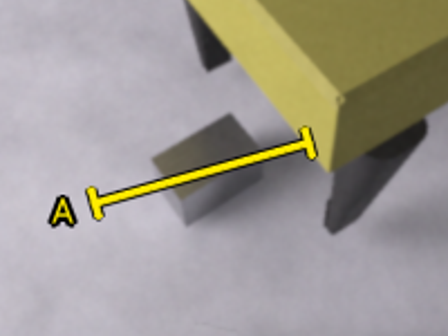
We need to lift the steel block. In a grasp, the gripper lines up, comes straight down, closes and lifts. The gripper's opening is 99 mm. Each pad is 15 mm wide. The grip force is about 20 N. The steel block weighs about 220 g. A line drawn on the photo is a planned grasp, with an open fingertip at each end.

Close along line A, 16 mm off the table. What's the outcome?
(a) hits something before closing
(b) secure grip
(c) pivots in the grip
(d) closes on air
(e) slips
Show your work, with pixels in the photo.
Open fingertips: (95, 203) and (308, 142)
Way in: clear.
The fingers overlap it by 10 mm from their tips.
Width at the pads: 47 mm
Once gripped, the pads press on it about 10° from head-on.
Weight: about 220 g
Center of mass: (208, 169), 3 mm horizontally from the middle of where it's gripped
The pads can hold that.
Answer: b
